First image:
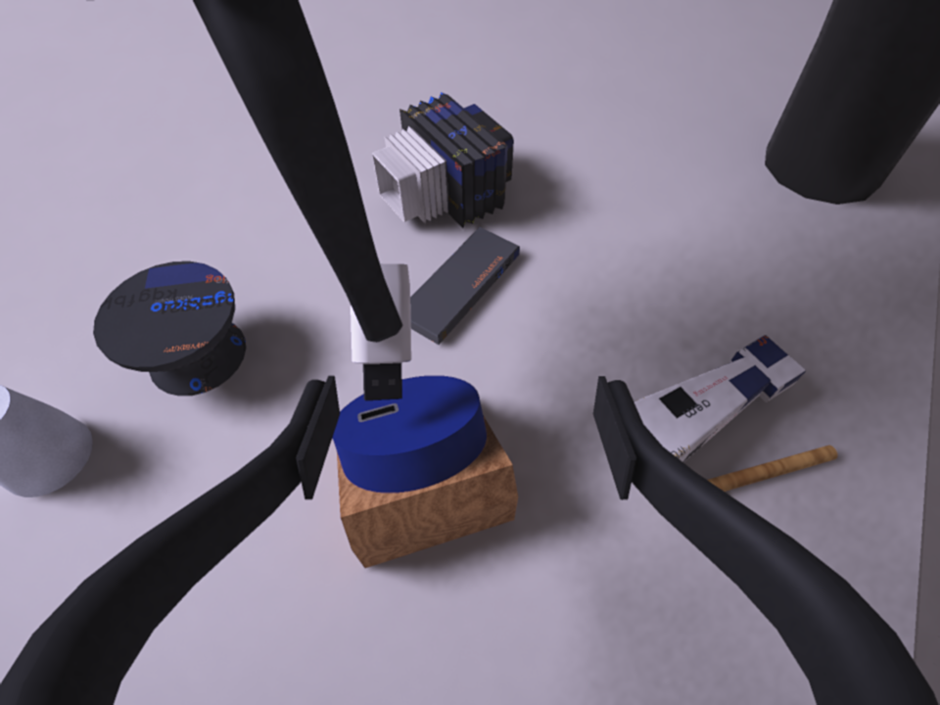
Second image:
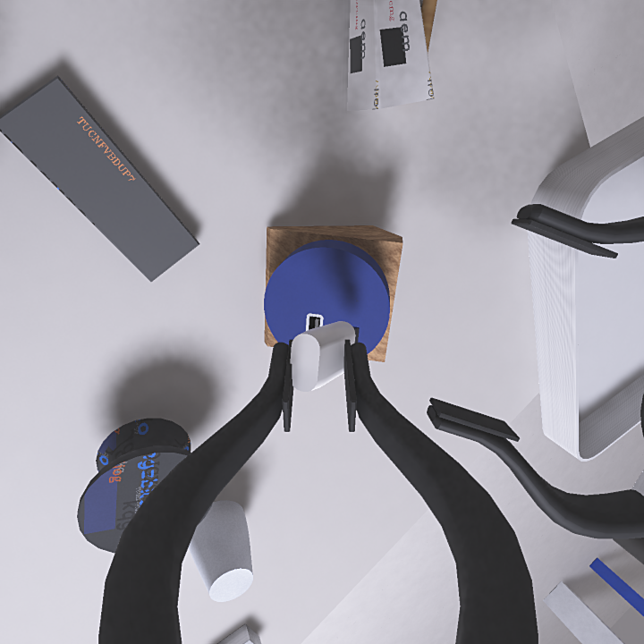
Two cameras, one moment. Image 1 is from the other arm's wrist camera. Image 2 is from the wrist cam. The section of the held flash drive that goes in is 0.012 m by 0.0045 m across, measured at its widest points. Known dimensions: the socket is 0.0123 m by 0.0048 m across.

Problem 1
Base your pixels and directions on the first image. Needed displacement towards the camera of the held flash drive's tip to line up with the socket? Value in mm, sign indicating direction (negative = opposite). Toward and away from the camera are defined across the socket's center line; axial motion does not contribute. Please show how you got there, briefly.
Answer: The first image: tip at (383, 399), socket at (378, 412)
The second image: tip at (352, 341), socket at (314, 329)
Let g be the gap along the axis, d the offset away from the first image's camera, and s the offset to the right in the first image
s ≈ 2.8 mm
In the first image it looks 3.7 mm out along the axis: 0.89 g + 0.46 d = 3.7
In the second image it looks 15.9 mm across the axis (right is positive): -0.95 d - 0.3 s = 15.9
Solving: g = 13.3 mm, d = -17.6 mm
Answer: -17.6

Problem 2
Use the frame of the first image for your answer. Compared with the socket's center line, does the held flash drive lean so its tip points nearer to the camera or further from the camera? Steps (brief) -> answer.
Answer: If it were straight, the held flash drive would be seen about 64° from end-on
It's seen about 81° from end-on
Its rear end leans 81 - 64 = 17° further from the camera, so its tip points nearer to the camera
Answer: Nearer

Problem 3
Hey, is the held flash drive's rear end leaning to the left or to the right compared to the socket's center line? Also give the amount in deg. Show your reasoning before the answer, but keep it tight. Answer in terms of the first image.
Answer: Tip at (383, 399)
10 mm back along its center line: (382, 368)
If it were straight, that would be at (375, 371)
The difference has a component of 7.6 px to the right
At about 3.19 px/mm, that's 7.6 / 3.19 = 2.4 mm
Its rear end leans asin(2.4 / 10) = 14° that way, so its tip points to the left
Answer: Right, 14 deg

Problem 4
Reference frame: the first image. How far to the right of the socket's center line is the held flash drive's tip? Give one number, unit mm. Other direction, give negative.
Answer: 2.8

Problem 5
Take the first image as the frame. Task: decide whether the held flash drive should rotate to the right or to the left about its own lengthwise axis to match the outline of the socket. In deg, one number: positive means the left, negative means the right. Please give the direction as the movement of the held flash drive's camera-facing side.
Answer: 3
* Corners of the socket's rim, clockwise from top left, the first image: (360, 414), (394, 405), (395, 411), (361, 420)
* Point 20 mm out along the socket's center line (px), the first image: (364, 363)
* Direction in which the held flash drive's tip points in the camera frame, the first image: [0.01, 1.00, 0.07]
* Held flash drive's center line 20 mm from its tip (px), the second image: (333, 350)
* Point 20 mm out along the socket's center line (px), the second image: (305, 350)
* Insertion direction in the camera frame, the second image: [0.15, -0.38, 0.91]
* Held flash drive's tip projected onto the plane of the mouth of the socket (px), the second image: (355, 328)
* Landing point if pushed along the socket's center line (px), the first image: (392, 433)

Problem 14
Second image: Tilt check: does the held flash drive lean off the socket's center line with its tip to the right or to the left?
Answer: Right
